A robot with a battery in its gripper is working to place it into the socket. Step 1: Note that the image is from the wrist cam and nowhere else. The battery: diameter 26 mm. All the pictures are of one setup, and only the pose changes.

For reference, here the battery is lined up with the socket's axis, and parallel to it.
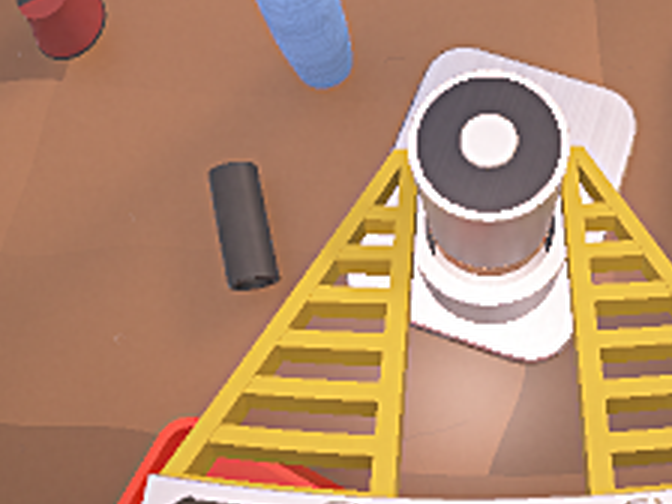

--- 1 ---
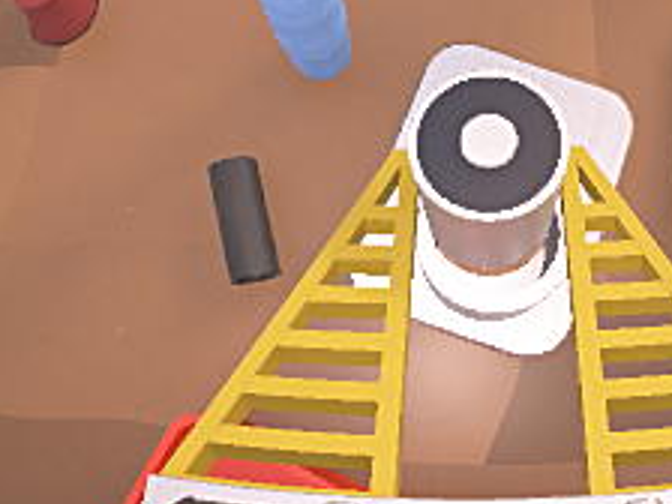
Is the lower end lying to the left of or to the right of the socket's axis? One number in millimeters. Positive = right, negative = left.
-2

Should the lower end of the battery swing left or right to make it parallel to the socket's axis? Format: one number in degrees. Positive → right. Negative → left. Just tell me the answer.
-2.7

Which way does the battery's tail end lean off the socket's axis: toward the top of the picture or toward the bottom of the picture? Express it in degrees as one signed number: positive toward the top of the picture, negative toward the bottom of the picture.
+3.9
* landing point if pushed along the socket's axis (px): [487, 226]
